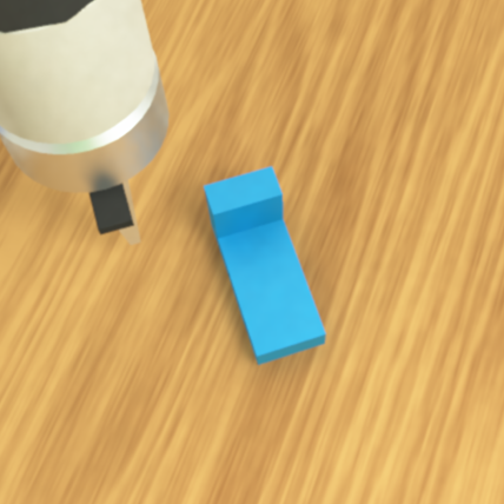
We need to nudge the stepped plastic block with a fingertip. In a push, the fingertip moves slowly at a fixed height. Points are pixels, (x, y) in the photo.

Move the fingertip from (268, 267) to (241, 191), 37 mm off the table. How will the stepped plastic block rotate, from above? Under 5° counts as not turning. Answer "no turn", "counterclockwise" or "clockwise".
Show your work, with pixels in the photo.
In the photo, it goes mostly up.
The center of mass is at (260, 256). Projected to the push's height, it's at (258, 240).
The push's line passes through the center of mass.
Pushing up, through the center of mass, slides it with almost no turn.
Answer: no turn
